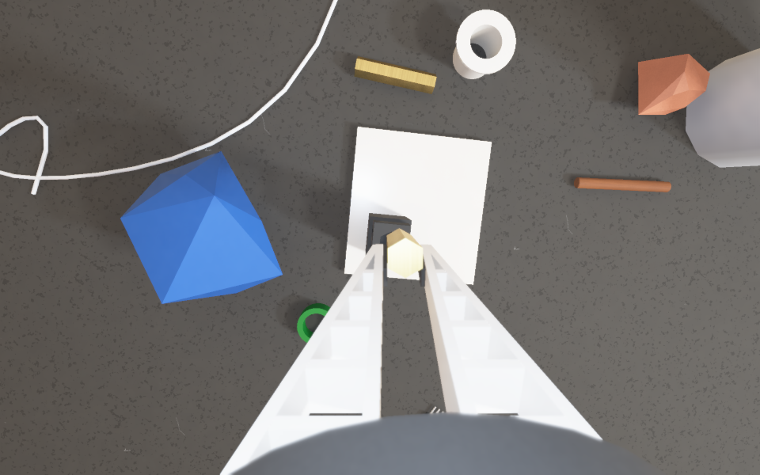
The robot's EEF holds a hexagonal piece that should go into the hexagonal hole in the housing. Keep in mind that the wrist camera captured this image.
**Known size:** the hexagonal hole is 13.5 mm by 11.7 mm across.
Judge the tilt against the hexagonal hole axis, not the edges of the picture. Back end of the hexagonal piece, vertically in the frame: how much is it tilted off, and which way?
2°, up

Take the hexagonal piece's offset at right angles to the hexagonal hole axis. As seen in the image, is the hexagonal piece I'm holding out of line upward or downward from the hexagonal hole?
upward

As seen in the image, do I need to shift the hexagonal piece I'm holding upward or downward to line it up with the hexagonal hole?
downward

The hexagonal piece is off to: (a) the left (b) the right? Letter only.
b

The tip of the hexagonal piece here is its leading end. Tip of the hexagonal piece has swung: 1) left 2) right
2

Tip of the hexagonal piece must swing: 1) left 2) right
1

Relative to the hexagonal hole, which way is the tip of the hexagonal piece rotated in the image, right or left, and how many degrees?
Right, 3 degrees

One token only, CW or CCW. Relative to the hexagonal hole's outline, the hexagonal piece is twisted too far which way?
CCW

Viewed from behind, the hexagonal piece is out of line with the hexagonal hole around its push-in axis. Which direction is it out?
Counterclockwise
